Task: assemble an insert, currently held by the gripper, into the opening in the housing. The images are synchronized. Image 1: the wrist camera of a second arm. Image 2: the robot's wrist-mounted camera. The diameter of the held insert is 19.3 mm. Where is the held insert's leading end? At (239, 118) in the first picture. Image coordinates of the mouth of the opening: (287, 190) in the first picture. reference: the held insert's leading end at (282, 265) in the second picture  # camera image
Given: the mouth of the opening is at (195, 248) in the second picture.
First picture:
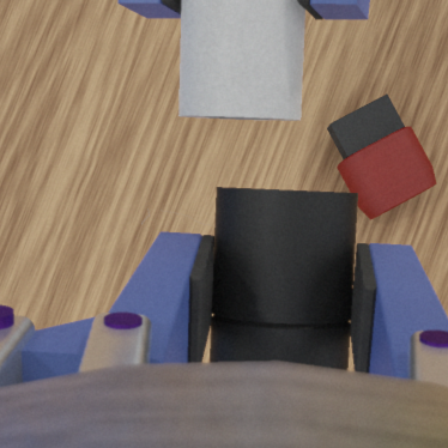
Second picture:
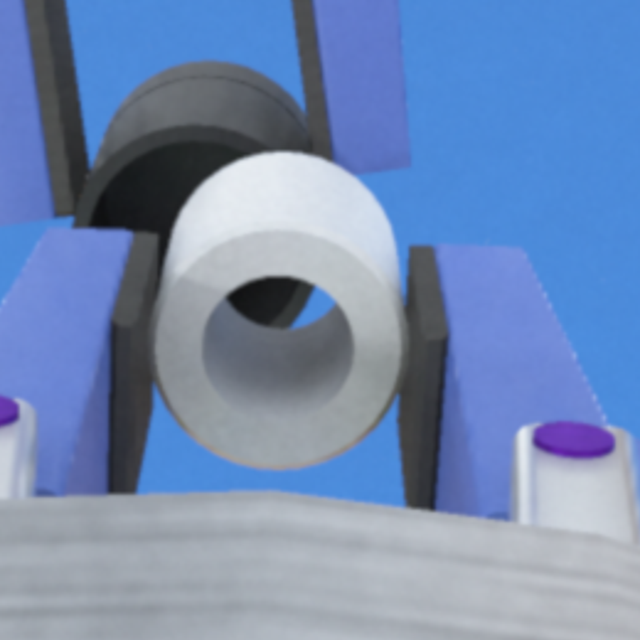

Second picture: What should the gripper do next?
Tilt the insert's back end 2 degrees away from the camera, pivoting on its leading end. Move the insert 7.6 mm left and 2.5 mm away from the camera. Then guide it straight in.
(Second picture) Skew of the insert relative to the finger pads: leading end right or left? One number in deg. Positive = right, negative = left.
0
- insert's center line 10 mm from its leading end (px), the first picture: (241, 53)
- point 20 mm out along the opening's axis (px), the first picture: (293, 61)
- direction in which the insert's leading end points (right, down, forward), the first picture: [-0.03, 0.98, 0.18]
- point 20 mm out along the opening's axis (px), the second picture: (183, 316)
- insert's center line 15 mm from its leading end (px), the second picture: (279, 311)
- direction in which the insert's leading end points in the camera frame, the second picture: [0.09, -0.31, 0.95]
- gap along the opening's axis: 10.9 mm
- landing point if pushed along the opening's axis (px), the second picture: (283, 230)
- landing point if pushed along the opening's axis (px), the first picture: (236, 187)
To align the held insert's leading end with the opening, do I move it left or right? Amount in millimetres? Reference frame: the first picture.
8.1 mm right
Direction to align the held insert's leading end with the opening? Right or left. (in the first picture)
right
